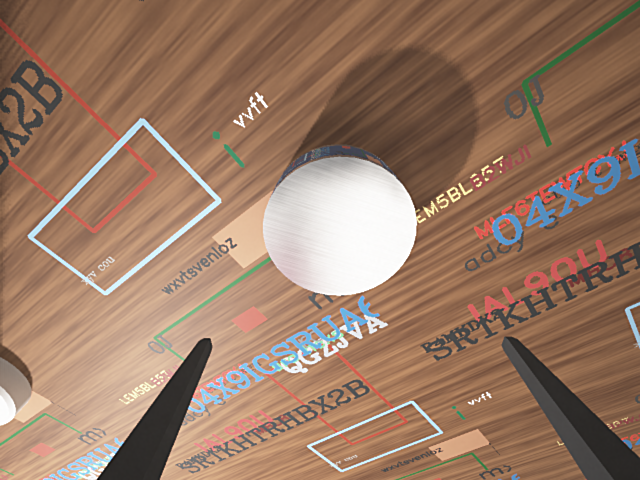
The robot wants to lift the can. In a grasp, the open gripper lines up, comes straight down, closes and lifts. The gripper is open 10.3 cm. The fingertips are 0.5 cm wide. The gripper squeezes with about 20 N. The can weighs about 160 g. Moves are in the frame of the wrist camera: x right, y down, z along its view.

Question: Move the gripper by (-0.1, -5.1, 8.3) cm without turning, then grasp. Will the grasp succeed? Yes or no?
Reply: Yes

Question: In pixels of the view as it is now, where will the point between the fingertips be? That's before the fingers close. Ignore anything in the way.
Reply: (339, 216)

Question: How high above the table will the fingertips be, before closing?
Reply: 1.1 cm

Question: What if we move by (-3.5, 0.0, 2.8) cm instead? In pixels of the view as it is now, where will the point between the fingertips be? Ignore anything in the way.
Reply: (270, 320)

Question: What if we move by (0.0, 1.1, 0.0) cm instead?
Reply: (355, 371)

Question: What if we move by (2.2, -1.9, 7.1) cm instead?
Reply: (379, 269)

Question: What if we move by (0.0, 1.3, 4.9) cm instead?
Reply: (344, 334)
